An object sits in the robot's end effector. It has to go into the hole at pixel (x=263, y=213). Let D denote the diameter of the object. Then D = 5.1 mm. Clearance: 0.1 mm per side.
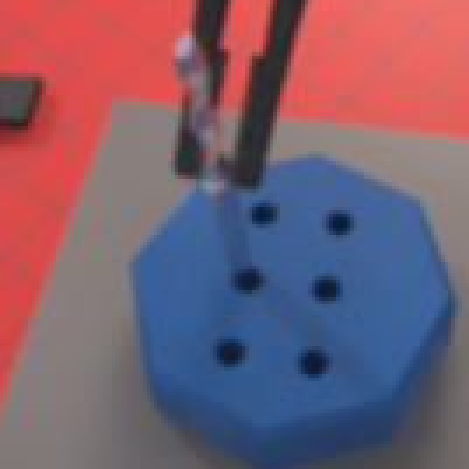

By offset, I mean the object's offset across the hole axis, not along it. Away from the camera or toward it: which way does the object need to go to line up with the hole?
away

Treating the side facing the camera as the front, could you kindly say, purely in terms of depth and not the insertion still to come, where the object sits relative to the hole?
In front of it

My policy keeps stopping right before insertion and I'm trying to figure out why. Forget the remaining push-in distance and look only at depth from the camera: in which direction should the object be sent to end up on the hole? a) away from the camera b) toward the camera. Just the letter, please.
a

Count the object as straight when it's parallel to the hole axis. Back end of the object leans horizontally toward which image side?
Left

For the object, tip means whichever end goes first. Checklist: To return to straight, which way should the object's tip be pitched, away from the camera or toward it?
The tip should be pitched 2° away from the camera.

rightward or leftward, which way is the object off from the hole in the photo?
leftward
